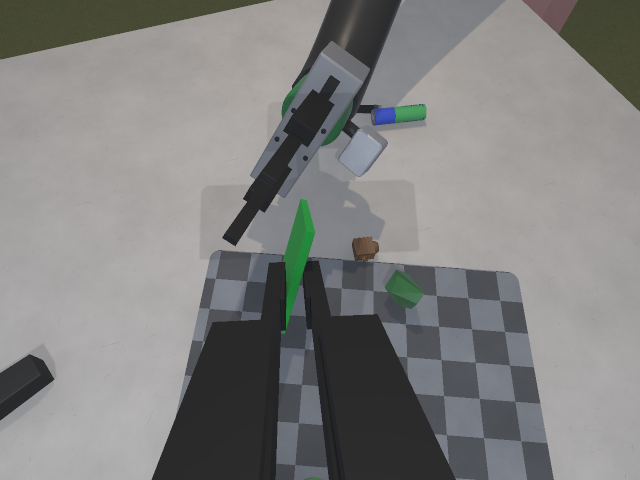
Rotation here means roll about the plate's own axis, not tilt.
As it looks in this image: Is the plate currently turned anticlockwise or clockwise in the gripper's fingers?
Clockwise
